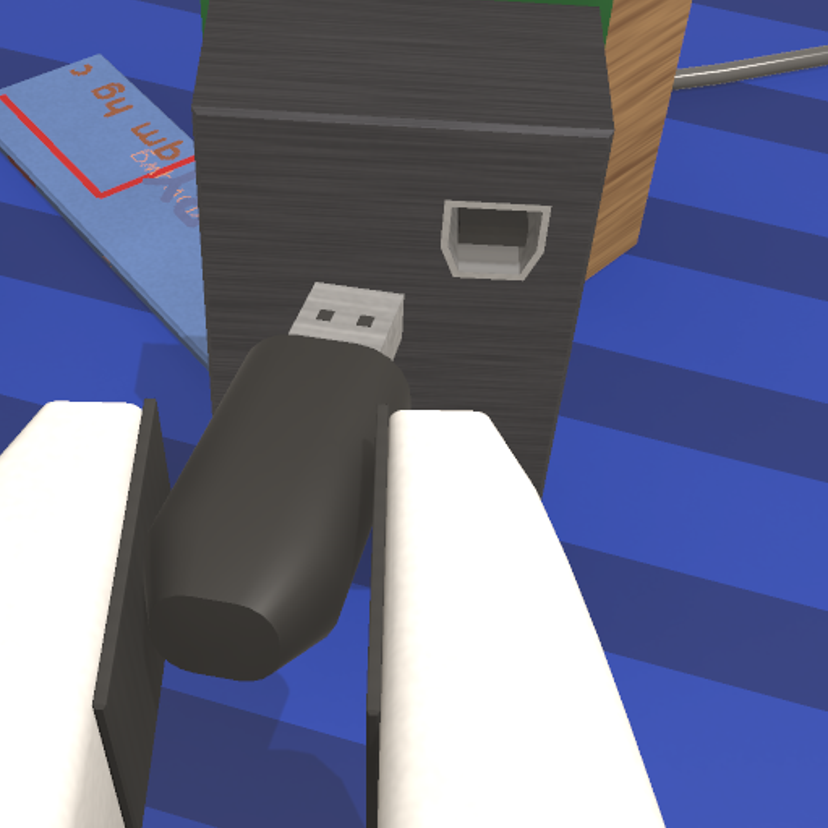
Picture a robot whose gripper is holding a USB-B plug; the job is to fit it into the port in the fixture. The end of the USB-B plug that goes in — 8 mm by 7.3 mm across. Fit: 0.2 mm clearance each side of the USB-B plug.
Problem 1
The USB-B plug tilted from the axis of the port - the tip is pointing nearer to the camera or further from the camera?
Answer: Further
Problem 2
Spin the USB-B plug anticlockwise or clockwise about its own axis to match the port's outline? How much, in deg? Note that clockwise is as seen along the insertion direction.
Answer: 2° clockwise
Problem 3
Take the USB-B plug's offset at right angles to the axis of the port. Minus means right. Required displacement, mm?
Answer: -12.2 mm
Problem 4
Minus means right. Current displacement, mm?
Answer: 12.2 mm
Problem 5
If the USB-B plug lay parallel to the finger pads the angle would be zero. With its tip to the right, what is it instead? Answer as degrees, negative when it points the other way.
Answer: 11
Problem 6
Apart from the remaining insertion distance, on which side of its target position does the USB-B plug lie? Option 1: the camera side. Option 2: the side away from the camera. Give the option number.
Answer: 2
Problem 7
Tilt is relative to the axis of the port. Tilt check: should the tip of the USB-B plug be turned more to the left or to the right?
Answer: left
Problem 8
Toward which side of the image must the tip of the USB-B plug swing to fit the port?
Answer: Left
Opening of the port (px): (493, 241)
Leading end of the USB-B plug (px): (359, 323)
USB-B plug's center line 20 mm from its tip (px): (302, 445)
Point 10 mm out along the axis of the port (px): (495, 315)
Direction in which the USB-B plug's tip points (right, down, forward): [0.19, -0.60, 0.78]
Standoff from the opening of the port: 9.6 mm
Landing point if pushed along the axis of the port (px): (362, 252)
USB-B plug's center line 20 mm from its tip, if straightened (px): (351, 492)
